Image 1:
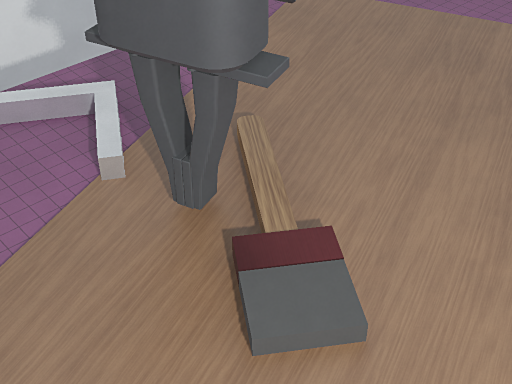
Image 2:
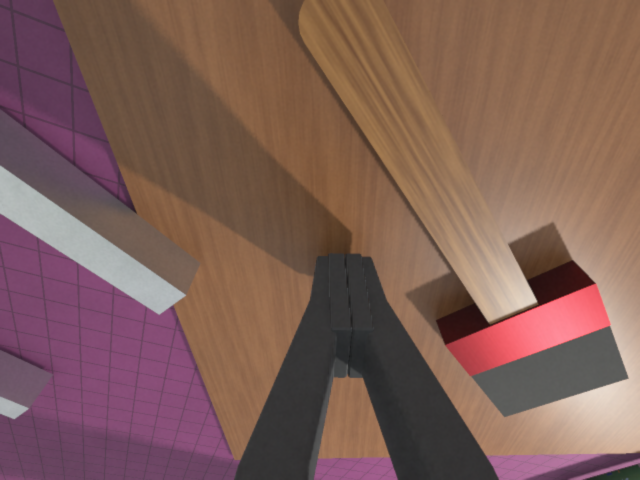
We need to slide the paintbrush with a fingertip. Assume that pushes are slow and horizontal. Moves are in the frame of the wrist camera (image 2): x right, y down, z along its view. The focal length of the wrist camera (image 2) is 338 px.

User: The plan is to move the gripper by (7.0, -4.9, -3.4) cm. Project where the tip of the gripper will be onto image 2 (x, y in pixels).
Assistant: (616, 106)

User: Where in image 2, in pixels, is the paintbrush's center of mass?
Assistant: (505, 301)

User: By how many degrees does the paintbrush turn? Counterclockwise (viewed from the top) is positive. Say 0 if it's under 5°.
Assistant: -37

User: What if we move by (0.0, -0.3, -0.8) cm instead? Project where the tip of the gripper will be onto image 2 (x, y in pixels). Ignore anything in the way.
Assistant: (344, 270)

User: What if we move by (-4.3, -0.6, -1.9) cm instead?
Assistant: (206, 264)
